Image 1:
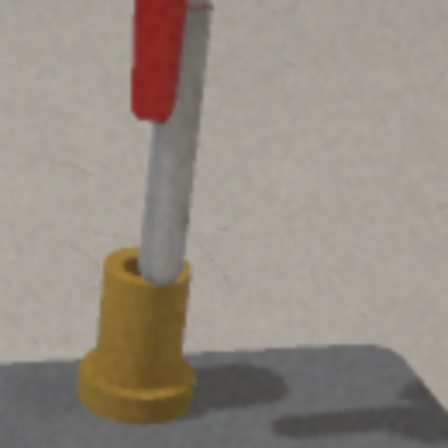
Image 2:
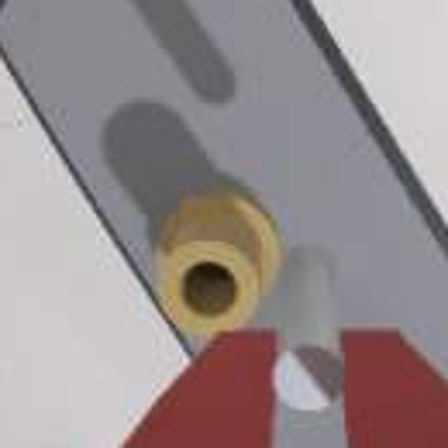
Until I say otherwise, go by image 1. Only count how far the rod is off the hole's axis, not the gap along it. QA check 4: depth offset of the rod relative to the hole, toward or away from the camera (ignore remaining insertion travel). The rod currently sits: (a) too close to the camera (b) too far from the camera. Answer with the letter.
a
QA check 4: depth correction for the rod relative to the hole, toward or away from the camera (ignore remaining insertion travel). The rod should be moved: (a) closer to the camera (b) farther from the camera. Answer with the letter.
b
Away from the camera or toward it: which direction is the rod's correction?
Away from the camera.
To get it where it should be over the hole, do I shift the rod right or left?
left
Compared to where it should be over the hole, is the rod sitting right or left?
right
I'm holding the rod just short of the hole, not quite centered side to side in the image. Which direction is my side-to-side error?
Rightward.
